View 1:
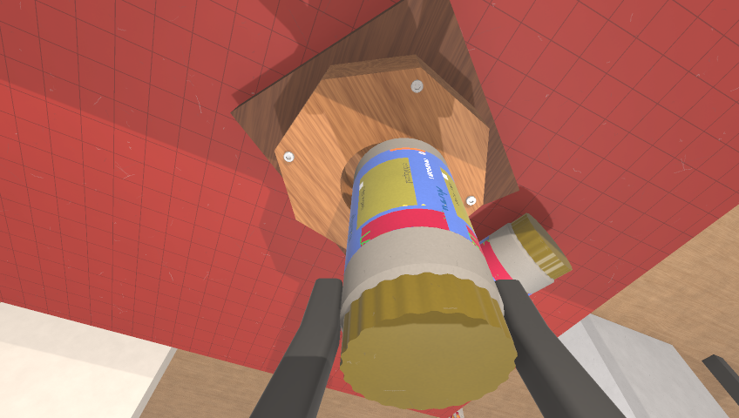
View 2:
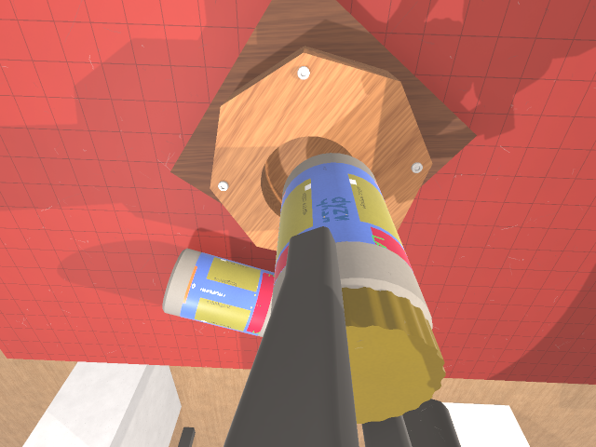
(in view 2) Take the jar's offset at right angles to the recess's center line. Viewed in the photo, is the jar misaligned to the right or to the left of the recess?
Right
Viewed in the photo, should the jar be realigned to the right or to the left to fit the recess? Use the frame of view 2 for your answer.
Left
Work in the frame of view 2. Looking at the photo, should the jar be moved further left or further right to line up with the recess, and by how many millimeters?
Further left, 9.7 mm
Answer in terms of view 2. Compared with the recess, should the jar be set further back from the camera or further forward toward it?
Further forward
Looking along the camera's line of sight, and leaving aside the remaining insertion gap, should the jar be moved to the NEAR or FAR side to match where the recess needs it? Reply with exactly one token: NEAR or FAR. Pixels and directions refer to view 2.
NEAR
